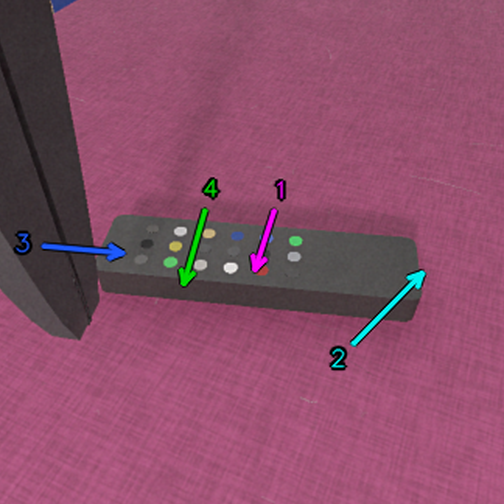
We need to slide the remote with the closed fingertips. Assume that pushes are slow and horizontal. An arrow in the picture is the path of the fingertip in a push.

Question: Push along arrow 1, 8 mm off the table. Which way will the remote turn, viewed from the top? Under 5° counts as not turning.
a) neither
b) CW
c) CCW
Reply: a
